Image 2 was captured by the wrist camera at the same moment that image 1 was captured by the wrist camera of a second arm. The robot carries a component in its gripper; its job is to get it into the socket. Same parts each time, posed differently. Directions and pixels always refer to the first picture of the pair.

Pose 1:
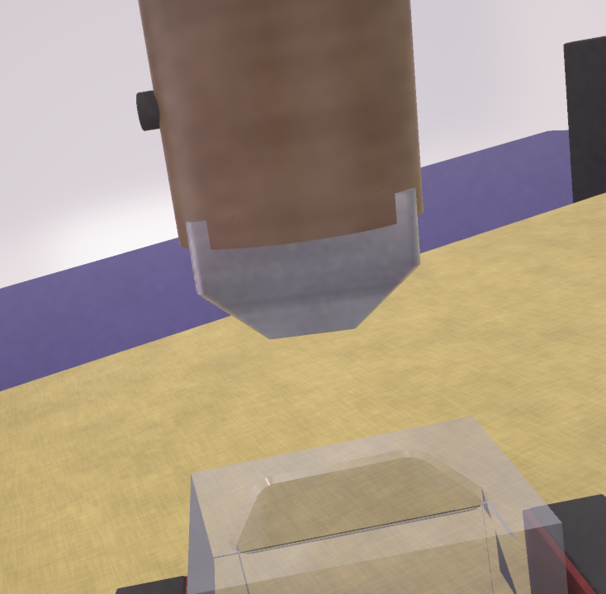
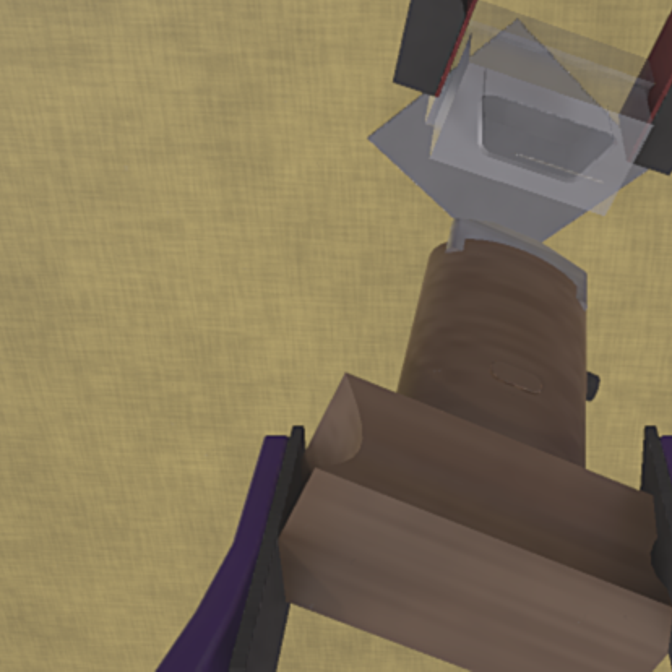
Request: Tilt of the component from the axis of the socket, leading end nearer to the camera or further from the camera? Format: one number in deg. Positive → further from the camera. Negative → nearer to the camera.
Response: -0.4
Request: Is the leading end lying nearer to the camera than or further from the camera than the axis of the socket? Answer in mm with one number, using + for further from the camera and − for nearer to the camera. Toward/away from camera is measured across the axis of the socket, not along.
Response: +11.4
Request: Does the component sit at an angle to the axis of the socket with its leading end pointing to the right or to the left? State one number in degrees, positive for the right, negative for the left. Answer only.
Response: -4.0
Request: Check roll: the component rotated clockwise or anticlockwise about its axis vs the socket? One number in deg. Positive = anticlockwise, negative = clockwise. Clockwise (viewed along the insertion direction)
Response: -3.3
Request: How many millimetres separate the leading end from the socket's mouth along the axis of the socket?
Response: 14.0 mm

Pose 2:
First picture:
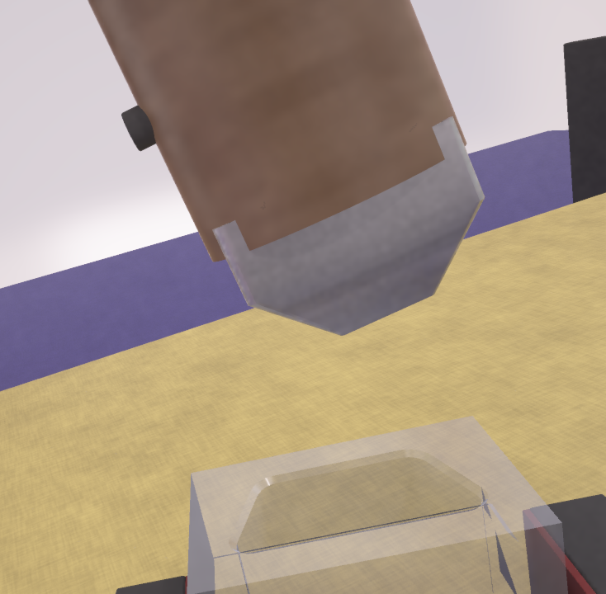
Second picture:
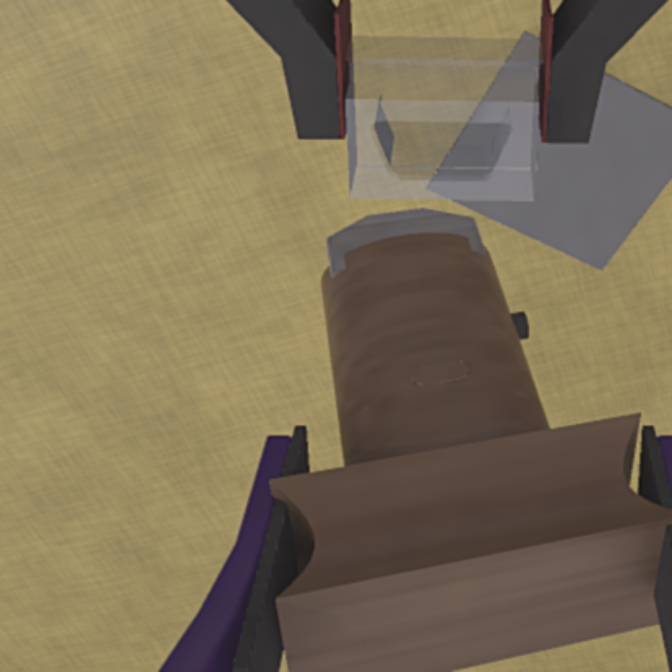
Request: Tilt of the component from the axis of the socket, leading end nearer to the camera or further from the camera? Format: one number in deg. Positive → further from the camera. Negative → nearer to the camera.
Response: -4.2
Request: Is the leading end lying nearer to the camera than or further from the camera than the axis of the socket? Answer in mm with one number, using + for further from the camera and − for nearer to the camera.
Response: +3.9
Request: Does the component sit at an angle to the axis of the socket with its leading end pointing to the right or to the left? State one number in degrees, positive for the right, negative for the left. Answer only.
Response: +13.5
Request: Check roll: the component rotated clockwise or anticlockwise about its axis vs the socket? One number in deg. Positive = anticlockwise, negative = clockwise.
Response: +1.1
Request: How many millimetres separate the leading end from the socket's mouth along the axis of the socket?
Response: 17.4 mm

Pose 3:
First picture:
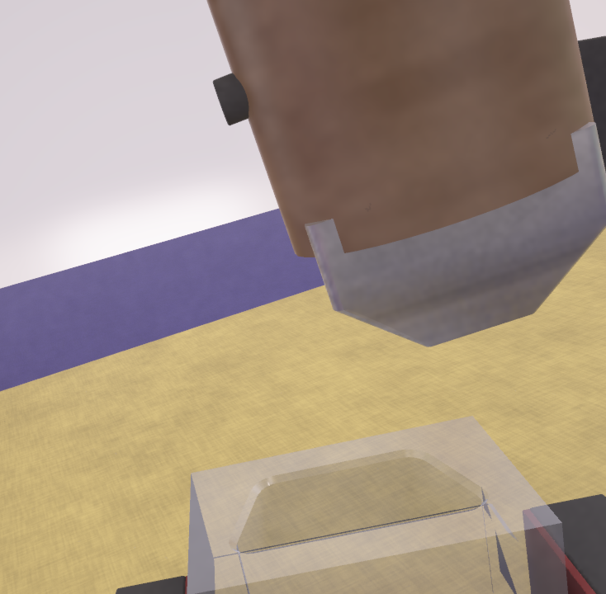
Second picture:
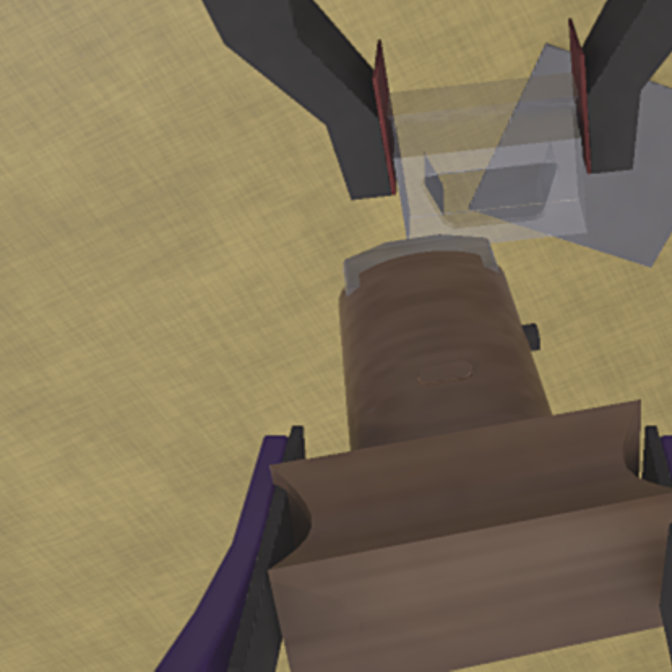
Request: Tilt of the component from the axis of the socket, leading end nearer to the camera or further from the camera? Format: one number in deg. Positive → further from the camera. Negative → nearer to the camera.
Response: +1.7
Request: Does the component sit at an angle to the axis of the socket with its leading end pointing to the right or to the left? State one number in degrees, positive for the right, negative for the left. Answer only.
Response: +7.8
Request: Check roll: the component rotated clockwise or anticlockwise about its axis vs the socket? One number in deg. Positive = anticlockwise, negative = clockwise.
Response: -2.6
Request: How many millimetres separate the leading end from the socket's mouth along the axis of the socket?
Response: 16.5 mm

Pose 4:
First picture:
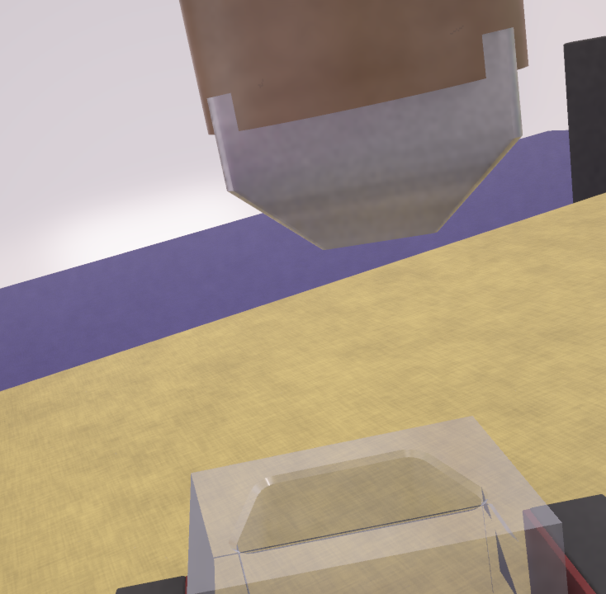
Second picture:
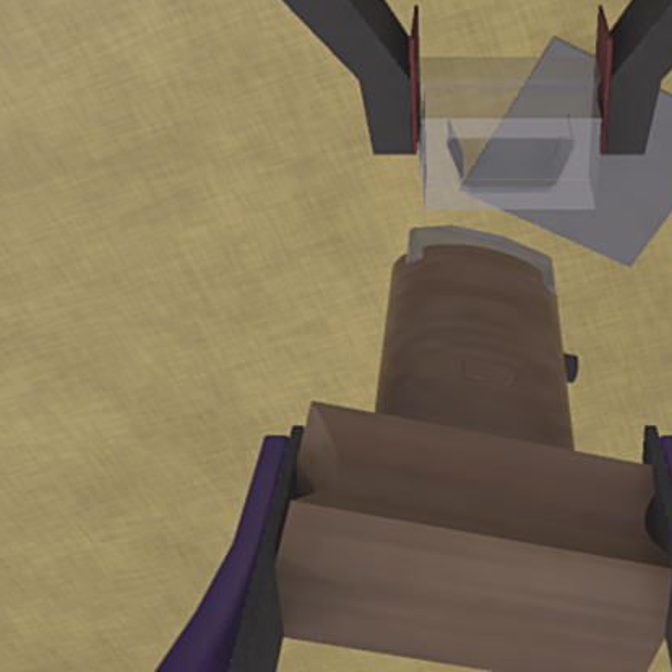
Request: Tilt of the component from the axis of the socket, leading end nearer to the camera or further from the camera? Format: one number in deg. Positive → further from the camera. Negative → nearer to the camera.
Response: 0.0
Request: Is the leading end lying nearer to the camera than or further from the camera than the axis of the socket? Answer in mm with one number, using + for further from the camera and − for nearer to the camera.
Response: -0.5
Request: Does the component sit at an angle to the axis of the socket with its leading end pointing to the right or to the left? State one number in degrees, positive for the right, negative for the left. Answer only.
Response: -0.1
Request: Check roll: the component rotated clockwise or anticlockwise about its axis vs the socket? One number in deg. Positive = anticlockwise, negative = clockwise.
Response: -14.4
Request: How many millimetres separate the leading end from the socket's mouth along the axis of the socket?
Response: 26.0 mm

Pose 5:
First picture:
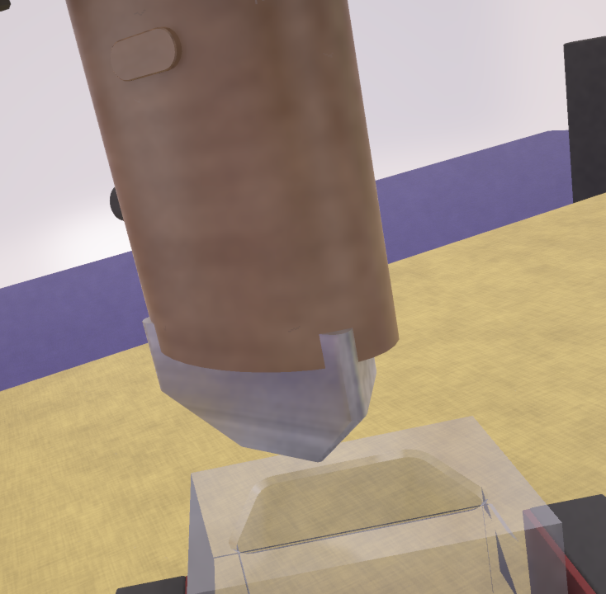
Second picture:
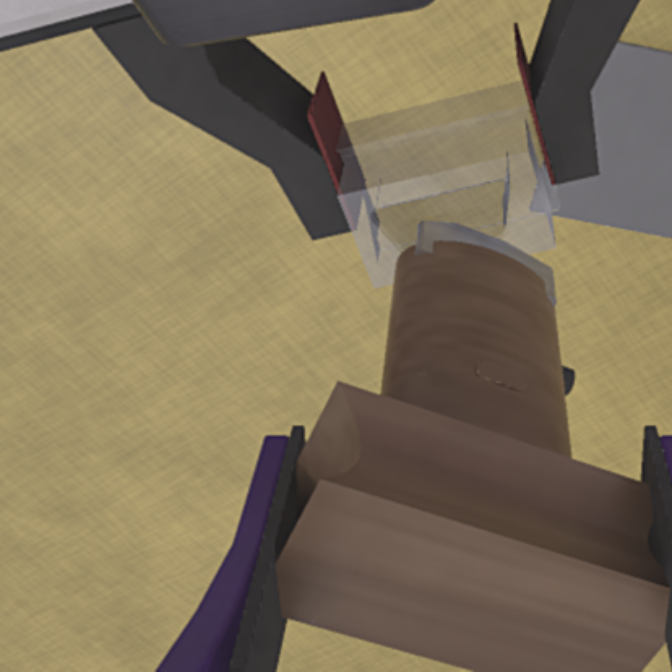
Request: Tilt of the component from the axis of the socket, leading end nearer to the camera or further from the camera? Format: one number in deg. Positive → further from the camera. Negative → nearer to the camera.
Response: 0.0
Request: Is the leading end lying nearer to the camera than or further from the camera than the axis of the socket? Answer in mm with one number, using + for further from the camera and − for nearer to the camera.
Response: +0.2
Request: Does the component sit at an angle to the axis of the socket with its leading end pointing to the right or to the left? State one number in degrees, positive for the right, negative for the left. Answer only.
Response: 0.0
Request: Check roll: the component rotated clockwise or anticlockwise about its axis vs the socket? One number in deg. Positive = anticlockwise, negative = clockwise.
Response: -39.4
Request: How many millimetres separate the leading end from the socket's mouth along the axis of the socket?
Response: 6.7 mm
